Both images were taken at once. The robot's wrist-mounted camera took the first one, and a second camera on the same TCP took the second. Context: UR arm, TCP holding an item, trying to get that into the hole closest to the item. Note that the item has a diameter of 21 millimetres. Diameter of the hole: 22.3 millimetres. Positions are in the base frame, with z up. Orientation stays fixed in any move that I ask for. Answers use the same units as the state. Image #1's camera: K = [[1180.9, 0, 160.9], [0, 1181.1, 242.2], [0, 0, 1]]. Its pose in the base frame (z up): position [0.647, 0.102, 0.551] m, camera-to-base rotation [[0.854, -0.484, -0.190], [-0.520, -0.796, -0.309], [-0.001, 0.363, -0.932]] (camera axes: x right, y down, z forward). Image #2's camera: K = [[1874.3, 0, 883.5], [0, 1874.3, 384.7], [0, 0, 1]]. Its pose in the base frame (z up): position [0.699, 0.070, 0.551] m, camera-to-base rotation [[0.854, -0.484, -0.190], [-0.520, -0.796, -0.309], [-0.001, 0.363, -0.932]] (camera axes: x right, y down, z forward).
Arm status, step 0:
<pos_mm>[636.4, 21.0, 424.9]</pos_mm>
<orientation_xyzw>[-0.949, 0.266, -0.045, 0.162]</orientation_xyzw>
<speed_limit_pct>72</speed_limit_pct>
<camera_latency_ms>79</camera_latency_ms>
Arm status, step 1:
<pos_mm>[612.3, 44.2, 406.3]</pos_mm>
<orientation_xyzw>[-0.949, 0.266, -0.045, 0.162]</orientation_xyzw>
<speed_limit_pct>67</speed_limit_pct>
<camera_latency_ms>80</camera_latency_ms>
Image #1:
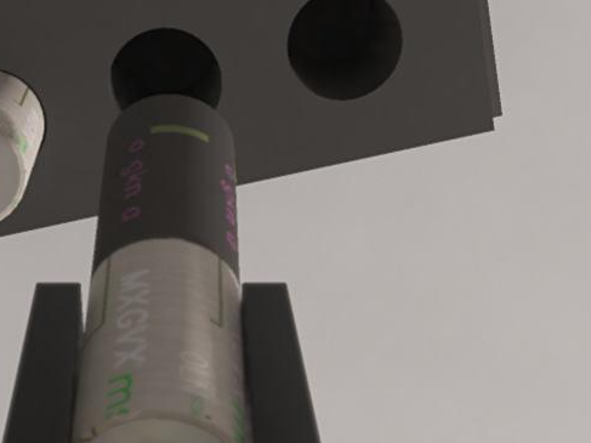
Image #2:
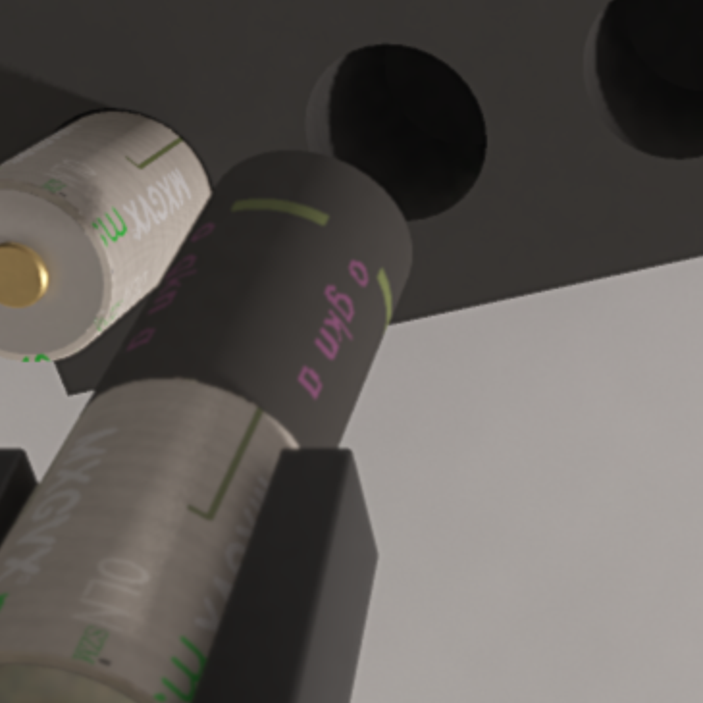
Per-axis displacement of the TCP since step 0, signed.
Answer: [-24.1, 23.2, -18.6]
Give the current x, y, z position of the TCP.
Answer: [612.3, 44.2, 406.3]
